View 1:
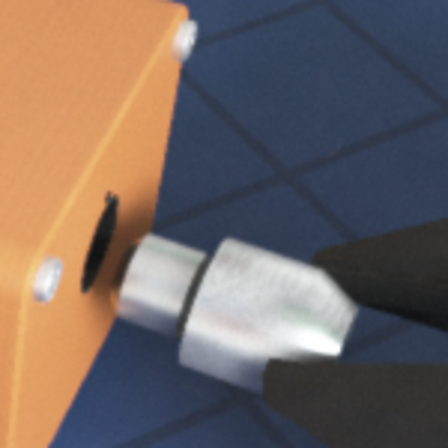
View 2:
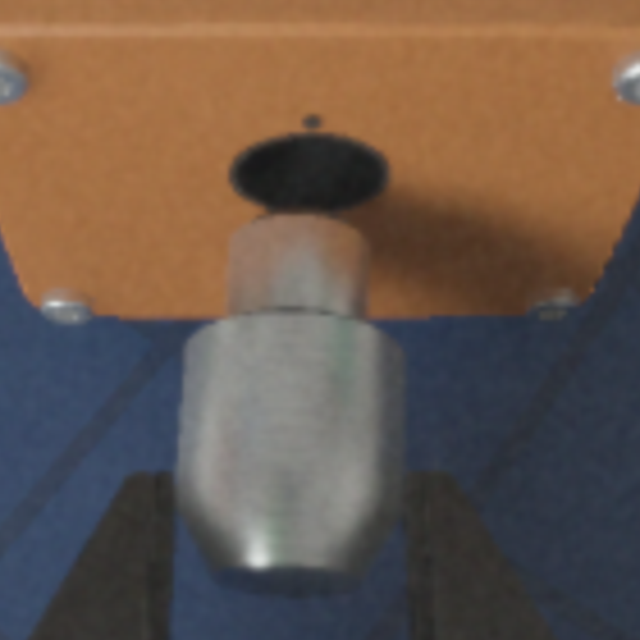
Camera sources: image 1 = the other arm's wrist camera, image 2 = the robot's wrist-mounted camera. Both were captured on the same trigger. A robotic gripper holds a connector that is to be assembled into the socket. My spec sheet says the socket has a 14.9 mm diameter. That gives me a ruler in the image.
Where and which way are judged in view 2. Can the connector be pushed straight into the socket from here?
No. Swing the connector's back end 2.5° right, pivoting on its leading end. Shift the connector 1.1 mm right and 3.1 mm to the near side. Then guide it straight in.

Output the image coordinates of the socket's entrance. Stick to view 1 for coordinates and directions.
(99, 244)

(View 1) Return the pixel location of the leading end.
(122, 271)

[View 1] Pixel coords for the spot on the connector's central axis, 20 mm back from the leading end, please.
(241, 314)

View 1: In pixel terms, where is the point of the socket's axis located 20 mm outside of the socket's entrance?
(220, 283)

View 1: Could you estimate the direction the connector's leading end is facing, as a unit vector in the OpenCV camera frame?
[-0.89, -0.36, 0.28]

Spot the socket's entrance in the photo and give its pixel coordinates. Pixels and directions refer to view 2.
(309, 175)

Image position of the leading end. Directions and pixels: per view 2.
(299, 230)

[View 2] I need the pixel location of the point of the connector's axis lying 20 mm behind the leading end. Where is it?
(292, 415)

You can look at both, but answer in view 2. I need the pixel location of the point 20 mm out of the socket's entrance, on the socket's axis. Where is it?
(312, 359)

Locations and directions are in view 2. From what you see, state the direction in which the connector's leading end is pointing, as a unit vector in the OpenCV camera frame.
[0.04, -0.84, 0.53]

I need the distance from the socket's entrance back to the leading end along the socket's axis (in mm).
4.6

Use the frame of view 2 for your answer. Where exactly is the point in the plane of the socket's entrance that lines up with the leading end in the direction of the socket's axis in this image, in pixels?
(299, 190)

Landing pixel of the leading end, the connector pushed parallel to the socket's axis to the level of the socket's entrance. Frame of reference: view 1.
(95, 262)

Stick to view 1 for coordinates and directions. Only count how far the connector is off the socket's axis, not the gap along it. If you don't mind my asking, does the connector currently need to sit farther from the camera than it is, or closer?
closer

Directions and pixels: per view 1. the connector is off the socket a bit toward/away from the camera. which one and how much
away, 1.5 mm

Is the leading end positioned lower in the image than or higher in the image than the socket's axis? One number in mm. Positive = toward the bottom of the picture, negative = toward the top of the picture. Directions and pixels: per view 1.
2.9
